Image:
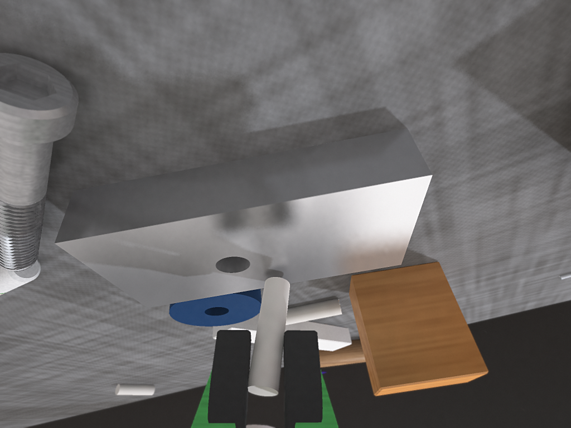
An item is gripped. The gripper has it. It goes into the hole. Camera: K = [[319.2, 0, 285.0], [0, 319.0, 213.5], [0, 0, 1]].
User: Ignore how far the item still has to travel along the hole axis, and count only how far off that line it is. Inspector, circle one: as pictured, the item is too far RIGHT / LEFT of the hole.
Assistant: Right
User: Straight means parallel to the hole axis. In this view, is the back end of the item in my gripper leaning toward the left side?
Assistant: Yes
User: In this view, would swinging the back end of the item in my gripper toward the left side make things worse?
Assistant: Yes
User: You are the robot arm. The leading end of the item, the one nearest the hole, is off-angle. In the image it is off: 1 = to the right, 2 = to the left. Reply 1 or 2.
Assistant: 1
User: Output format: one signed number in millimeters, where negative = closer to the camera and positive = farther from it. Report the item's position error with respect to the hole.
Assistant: 11
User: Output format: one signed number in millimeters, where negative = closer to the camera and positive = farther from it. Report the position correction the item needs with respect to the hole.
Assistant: -11
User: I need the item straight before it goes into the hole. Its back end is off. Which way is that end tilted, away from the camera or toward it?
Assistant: Toward the camera.
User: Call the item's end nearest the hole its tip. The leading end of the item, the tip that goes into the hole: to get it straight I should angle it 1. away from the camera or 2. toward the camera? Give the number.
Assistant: 2
